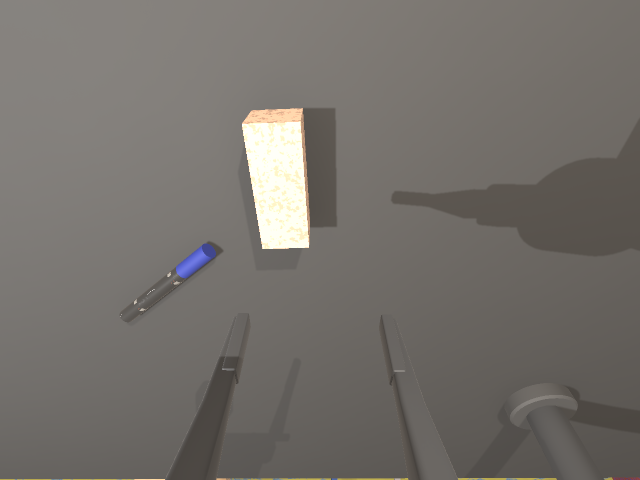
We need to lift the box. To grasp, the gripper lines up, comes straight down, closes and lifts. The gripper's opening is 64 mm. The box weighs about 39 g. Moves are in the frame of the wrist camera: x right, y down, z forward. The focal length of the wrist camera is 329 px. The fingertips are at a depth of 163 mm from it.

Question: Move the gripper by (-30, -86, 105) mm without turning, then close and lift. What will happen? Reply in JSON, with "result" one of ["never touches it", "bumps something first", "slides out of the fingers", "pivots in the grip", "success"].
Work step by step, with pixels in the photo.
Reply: Open fingertips: (240, 182) and (319, 183)
Their height above the table: 16 mm
Way in: clear.
The fingers overlap it by 23 mm from their tips.
Width at the pads: 39 mm
Once gripped, the pads press on it head-on.
Weight: about 39 g
Center of mass: (281, 182), 2 mm horizontally from the middle of where it's gripped
The pads can hold that.
Answer: {"result": "success"}
